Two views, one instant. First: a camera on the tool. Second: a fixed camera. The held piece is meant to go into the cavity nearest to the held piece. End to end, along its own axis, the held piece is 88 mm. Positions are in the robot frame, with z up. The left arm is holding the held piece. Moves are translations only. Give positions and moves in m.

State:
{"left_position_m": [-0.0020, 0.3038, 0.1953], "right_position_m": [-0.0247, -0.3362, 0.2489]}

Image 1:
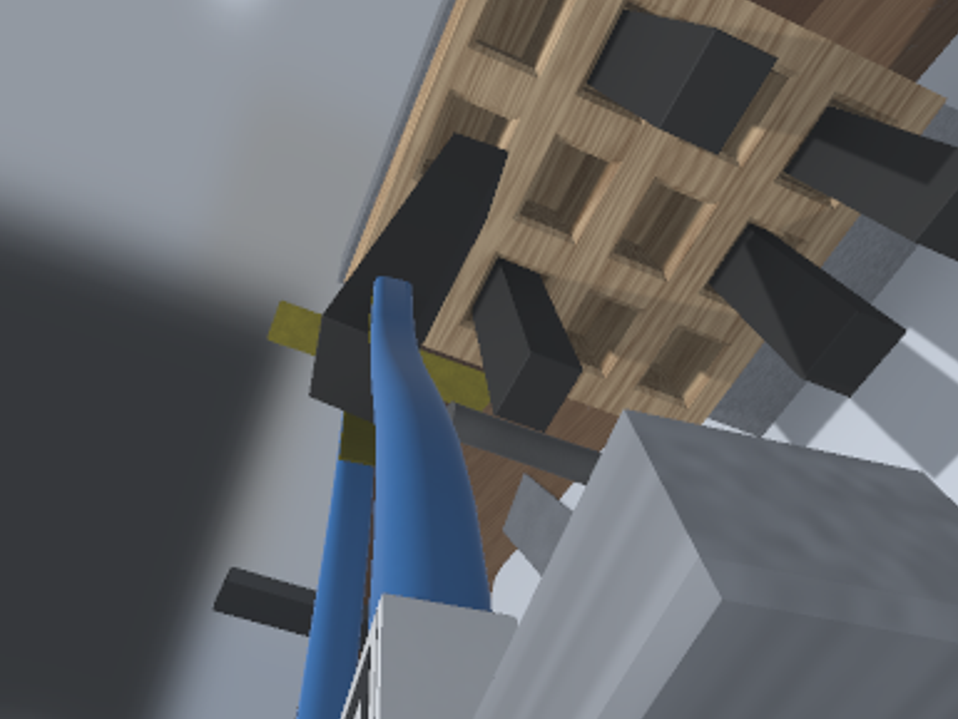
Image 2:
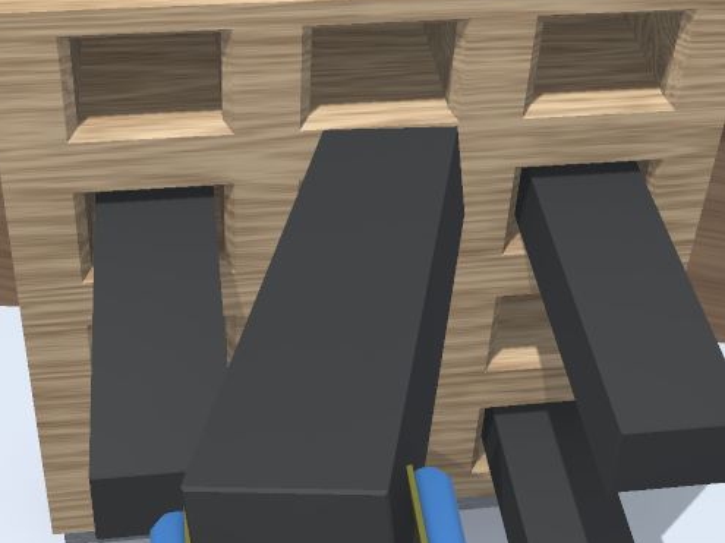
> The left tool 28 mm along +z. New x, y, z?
[-0.0020, 0.3038, 0.2233]
